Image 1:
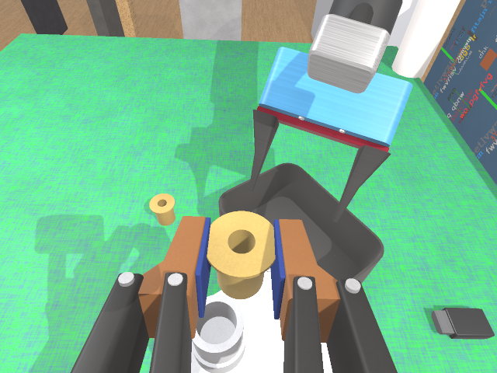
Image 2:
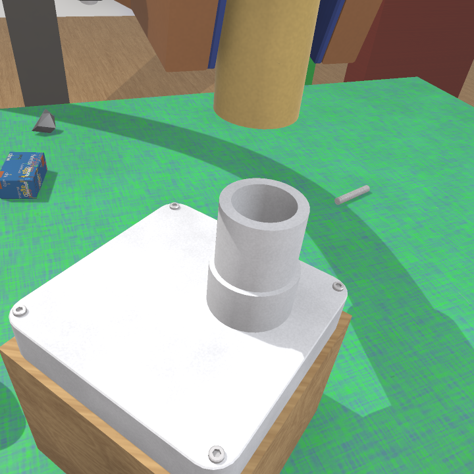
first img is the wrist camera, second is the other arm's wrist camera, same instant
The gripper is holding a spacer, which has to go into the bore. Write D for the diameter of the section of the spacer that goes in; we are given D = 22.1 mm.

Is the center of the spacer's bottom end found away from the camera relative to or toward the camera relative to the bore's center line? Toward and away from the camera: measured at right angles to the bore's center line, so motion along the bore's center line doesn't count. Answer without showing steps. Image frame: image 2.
Toward
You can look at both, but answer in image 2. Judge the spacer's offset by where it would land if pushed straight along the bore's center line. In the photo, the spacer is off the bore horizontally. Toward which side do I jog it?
The right side
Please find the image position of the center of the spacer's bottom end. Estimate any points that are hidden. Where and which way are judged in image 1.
[240, 276]
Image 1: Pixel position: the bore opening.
[216, 321]
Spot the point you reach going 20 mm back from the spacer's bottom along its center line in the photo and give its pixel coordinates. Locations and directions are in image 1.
[241, 256]
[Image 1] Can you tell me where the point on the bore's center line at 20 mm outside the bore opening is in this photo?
[214, 309]
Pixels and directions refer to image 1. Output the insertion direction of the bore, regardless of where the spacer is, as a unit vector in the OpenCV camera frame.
[-0.03, 0.65, 0.76]
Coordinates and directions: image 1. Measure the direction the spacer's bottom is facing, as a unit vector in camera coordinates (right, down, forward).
[-0.03, 0.65, 0.76]
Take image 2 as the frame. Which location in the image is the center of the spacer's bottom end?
[256, 109]
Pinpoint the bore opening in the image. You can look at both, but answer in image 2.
[264, 202]
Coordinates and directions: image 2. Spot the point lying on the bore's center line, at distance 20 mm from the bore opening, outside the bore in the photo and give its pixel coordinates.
[272, 148]
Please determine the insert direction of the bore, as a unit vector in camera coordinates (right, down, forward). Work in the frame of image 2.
[-0.09, 0.77, 0.63]
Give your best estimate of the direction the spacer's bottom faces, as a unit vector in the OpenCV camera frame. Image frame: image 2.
[-0.09, 0.77, 0.63]
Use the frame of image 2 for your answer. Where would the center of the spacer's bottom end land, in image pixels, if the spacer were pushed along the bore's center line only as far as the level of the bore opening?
[241, 225]
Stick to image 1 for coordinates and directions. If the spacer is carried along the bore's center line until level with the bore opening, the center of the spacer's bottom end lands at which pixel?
[239, 304]
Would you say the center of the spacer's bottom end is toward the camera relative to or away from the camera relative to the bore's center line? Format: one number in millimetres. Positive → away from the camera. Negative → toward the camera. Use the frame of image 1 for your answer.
8
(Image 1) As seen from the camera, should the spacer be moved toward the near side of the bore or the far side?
near
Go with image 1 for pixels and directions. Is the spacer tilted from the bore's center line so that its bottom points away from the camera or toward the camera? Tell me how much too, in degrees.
0°
